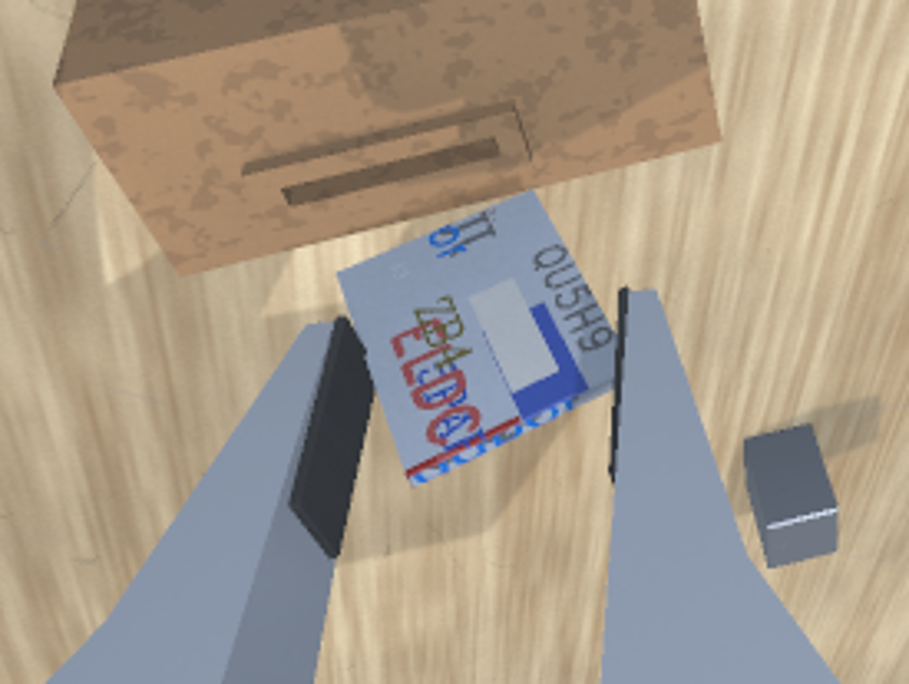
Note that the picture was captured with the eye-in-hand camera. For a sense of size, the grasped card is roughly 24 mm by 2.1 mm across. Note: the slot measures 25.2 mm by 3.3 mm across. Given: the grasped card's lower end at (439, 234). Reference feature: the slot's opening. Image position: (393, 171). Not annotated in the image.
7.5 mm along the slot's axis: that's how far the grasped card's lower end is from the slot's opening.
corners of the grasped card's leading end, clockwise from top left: (335, 271), (532, 187), (536, 200), (341, 283)
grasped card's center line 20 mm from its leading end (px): (490, 347)
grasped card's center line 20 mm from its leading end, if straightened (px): (448, 367)
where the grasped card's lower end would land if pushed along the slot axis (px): (436, 191)
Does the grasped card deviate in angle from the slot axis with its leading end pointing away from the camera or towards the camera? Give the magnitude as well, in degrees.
6 degrees away
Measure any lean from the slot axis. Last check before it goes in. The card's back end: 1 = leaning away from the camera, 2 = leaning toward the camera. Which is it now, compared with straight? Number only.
2
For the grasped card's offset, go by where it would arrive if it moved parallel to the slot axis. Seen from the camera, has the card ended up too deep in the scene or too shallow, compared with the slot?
Too deep
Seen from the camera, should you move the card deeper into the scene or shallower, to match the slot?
Shallower
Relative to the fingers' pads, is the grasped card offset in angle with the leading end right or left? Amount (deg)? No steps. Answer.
26 degrees left
